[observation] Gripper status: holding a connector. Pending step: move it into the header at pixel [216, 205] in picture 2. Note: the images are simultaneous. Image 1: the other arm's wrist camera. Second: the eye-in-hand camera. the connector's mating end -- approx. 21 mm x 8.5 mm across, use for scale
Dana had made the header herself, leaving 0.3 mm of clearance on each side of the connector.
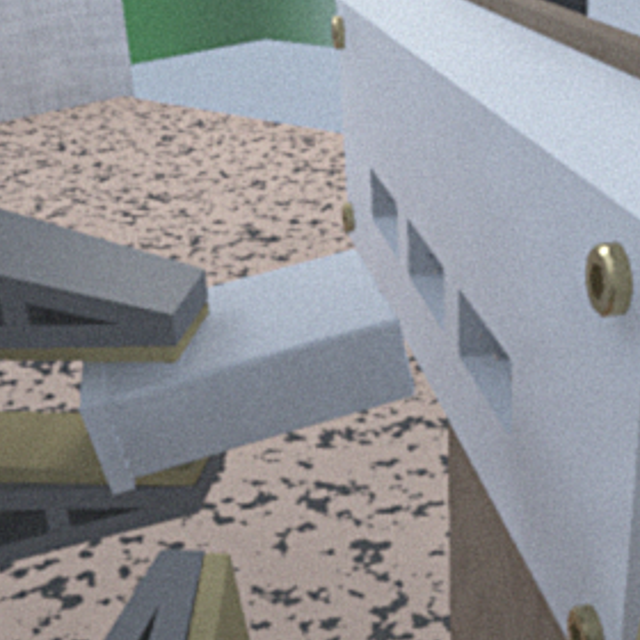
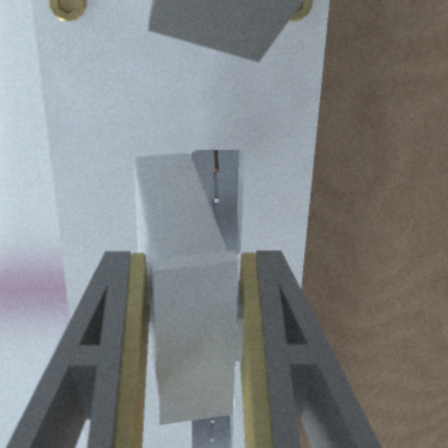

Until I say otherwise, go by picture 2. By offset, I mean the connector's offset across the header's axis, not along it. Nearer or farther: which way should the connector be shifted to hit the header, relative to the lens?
Farther

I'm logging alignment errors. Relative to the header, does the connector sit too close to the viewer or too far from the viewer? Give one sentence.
It sits too close to the viewer.

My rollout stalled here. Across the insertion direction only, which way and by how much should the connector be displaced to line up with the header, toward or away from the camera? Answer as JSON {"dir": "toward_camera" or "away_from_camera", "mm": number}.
{"dir": "away_from_camera", "mm": 5.5}

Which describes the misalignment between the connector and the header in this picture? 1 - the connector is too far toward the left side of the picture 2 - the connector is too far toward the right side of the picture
1

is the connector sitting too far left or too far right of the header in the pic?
too far left

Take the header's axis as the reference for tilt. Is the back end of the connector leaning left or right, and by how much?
Right, 10°

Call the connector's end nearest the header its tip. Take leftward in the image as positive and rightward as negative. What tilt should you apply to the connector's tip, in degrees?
-10°

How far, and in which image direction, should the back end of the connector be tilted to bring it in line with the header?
10° to the left
